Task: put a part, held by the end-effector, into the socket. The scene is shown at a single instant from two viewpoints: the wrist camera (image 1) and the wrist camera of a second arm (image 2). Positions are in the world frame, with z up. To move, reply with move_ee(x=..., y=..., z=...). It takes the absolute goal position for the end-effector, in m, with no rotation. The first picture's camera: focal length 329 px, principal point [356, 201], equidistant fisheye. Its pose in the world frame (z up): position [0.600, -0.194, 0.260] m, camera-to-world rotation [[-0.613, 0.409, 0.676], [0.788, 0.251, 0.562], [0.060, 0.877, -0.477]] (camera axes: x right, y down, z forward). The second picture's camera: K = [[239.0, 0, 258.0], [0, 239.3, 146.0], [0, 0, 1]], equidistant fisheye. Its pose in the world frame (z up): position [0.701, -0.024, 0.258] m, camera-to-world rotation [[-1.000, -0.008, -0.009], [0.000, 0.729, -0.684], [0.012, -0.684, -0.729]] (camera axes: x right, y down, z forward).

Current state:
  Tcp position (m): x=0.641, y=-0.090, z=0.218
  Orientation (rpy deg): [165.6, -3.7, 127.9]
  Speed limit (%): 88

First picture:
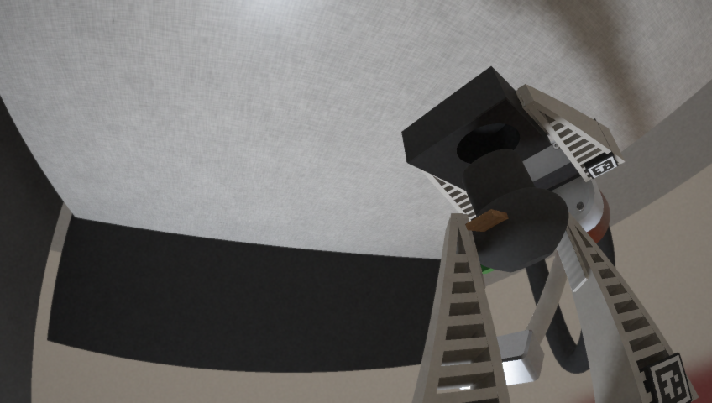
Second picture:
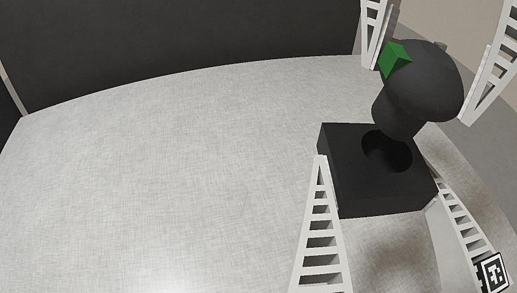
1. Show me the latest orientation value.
[165.6, -3.7, 127.9]
